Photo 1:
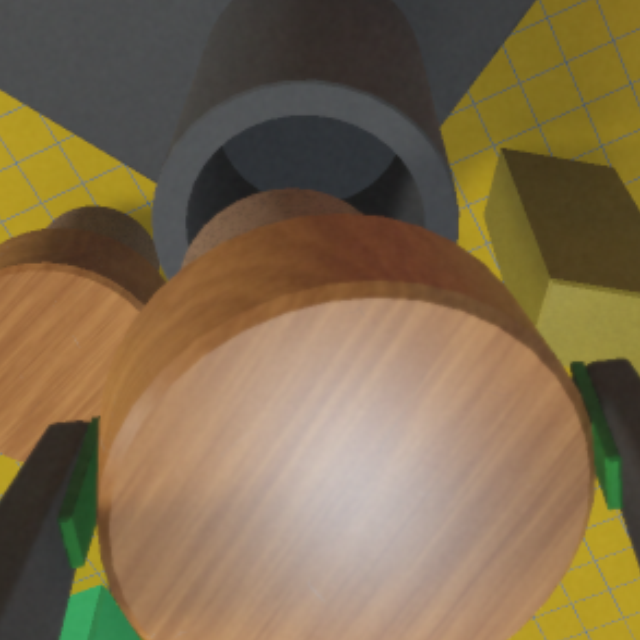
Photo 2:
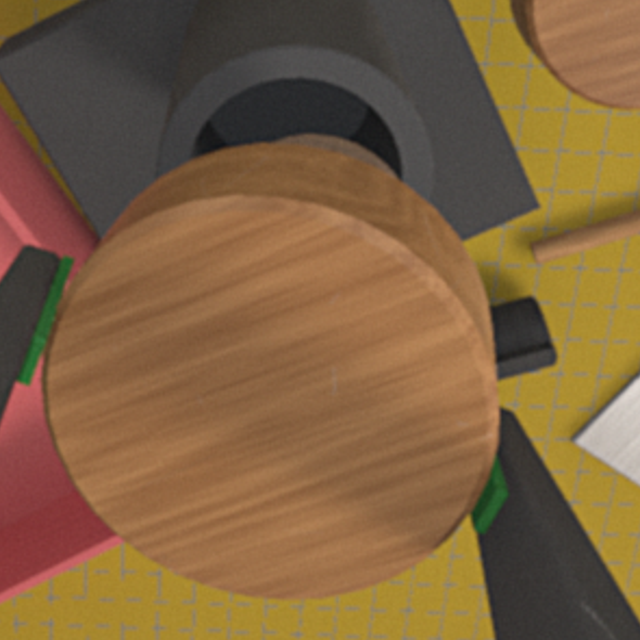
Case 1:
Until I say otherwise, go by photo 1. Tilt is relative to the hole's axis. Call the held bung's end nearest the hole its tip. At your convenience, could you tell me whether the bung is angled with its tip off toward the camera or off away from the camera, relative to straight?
Away
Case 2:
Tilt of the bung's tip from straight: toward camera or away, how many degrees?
Away, 3°
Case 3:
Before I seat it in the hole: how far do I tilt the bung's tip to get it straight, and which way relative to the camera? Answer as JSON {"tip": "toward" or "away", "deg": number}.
{"tip": "toward", "deg": 3}
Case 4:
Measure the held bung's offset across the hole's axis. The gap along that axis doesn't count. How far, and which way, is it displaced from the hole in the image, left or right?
1.9 mm left
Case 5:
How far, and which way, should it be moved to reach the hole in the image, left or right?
1.9 mm right
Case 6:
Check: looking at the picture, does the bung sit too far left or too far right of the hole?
Too far left
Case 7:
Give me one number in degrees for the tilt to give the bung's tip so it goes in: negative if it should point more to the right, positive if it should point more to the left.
-9°
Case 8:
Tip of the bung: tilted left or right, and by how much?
Left by 9°
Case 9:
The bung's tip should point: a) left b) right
b
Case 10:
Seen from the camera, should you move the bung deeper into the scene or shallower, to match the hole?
Shallower
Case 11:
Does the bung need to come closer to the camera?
Yes.
